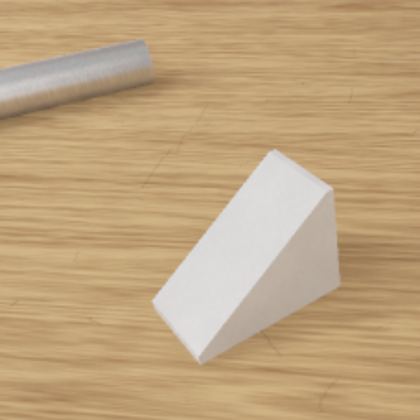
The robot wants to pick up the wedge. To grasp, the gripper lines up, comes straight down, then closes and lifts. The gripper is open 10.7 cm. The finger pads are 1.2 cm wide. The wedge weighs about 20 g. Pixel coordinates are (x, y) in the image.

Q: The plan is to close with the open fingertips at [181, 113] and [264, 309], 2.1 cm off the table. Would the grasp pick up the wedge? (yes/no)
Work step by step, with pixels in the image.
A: Way in: clear.
The fingers overlap it by 0.4 cm from their tips.
They meet a corner or a slope.
That's too steep for friction to hold.
Answer: no
